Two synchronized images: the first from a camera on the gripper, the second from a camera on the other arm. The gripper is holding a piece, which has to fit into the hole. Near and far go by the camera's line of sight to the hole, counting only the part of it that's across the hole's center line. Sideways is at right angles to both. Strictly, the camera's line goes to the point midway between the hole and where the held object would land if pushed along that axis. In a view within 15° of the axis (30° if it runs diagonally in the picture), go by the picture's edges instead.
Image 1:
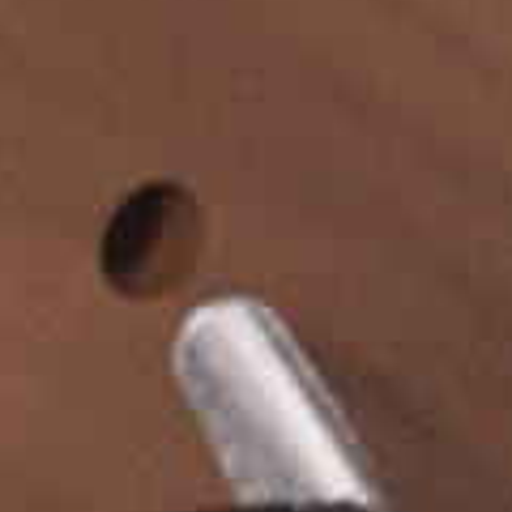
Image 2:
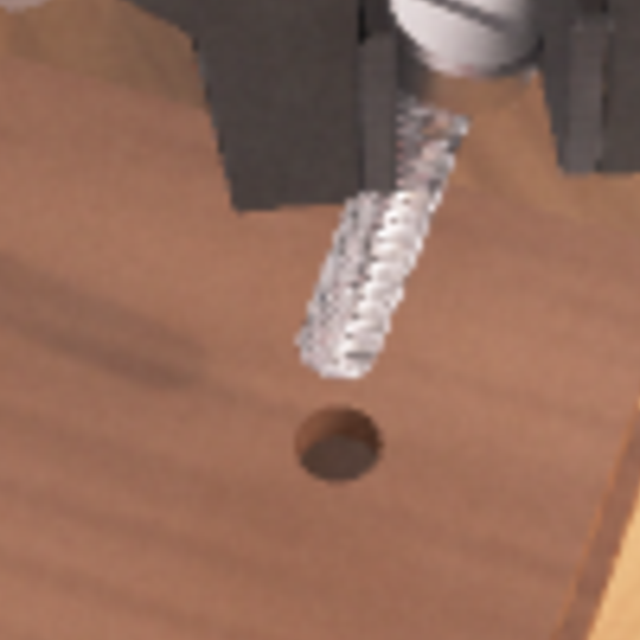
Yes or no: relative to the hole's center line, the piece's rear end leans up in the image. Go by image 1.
No
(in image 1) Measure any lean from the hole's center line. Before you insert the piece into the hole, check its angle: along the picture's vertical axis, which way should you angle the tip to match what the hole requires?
Down
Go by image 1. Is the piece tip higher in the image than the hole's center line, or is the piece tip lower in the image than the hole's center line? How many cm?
Lower, 0.2 cm
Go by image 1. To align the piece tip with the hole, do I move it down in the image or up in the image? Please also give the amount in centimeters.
Up, 0.2 cm
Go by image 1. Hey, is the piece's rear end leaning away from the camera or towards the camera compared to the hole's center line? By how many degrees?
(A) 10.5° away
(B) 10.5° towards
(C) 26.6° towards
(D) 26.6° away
B
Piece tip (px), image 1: (227, 348)
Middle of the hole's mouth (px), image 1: (153, 241)
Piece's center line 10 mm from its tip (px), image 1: (283, 445)
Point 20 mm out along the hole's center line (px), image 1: (361, 379)
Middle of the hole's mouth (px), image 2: (338, 444)
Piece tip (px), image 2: (335, 351)
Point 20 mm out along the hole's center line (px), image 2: (336, 298)
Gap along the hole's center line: 0.9 cm
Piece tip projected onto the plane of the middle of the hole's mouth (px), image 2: (336, 414)
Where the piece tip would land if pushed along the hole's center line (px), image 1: (143, 288)
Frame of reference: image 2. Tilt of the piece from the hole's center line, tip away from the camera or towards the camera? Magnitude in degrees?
Towards, 6.6°
